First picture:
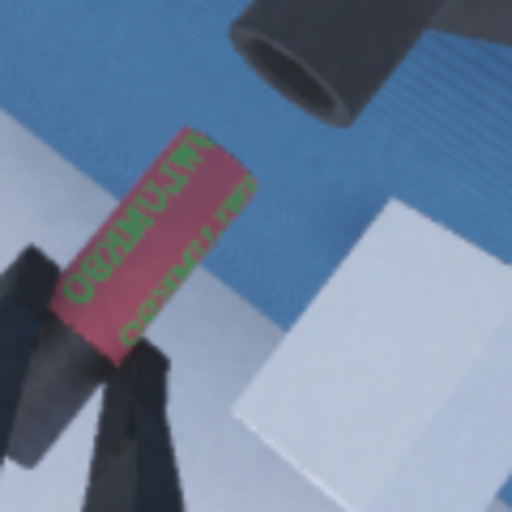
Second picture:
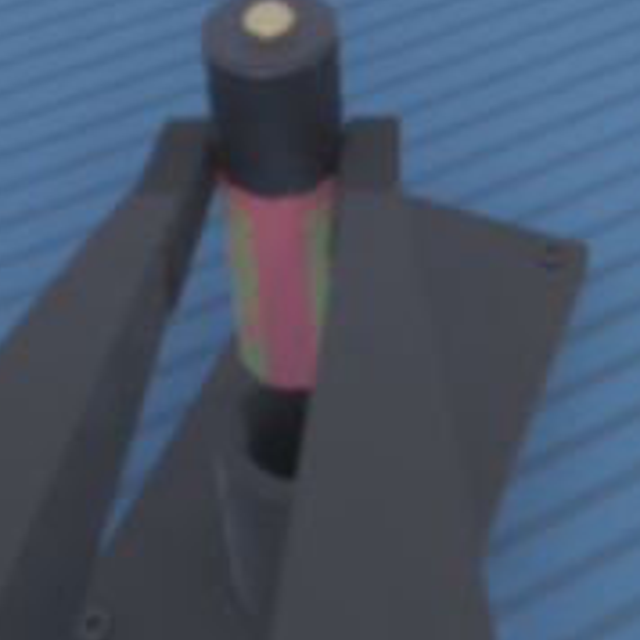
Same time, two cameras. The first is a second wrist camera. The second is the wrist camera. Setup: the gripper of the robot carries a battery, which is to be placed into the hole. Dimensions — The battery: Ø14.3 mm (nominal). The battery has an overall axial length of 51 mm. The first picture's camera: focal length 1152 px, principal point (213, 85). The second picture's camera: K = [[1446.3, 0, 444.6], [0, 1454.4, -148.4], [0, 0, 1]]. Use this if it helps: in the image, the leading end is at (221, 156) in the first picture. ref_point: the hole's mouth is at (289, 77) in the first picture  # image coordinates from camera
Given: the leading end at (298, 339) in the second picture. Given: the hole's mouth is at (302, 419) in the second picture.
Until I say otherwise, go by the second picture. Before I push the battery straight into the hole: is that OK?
Yes. It's lined up and straight, so slide it straight in.
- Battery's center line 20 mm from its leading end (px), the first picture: (133, 264)
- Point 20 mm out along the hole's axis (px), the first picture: (204, 181)
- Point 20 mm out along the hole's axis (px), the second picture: (293, 316)
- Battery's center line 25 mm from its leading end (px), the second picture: (284, 195)
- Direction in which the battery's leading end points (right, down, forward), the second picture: [0.00, 0.83, 0.55]
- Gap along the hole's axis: 15.5 mm
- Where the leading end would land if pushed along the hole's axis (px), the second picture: (305, 418)
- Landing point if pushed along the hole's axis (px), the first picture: (287, 76)
